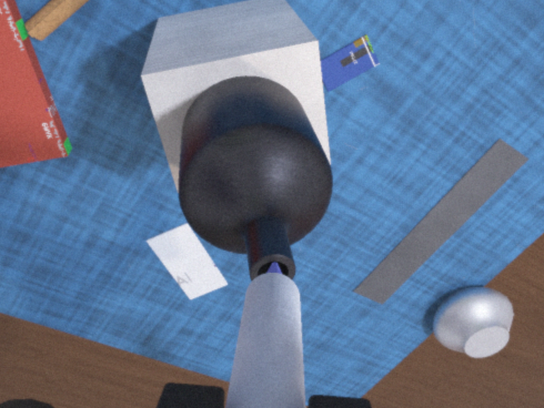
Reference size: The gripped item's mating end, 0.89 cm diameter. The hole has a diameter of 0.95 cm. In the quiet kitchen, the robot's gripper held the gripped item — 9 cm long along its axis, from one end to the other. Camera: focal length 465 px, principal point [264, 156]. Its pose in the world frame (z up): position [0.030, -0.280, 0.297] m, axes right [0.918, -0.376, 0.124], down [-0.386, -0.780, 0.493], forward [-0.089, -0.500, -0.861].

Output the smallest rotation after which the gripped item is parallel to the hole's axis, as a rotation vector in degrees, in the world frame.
[21, 2, 0]

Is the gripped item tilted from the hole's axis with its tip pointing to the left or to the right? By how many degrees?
Right, 6 deg

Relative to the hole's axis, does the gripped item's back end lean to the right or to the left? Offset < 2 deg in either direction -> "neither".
Left

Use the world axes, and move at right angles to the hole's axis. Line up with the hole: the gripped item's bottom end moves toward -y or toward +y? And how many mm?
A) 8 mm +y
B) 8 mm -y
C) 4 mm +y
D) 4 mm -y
D

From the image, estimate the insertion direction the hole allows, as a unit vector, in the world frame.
[0.00, 0.00, -1.00]

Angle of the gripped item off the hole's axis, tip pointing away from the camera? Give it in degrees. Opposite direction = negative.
+20

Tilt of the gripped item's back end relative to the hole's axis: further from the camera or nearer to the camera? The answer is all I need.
Nearer

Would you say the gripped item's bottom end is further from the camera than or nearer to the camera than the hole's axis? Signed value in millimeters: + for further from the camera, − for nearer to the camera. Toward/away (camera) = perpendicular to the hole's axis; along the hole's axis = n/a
-4

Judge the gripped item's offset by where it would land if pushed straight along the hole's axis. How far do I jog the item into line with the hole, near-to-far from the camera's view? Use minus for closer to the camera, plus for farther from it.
+4 mm
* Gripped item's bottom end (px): [274, 265]
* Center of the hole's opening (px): [273, 273]
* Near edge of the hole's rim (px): [270, 261]
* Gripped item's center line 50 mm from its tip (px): [267, 377]
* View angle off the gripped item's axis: 24 deg
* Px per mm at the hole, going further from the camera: 2.4
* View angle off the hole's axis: 45 deg
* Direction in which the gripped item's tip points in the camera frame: [0.05, -0.19, 0.98]
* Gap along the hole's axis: 1 mm
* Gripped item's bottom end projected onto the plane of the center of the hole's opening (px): [274, 261]
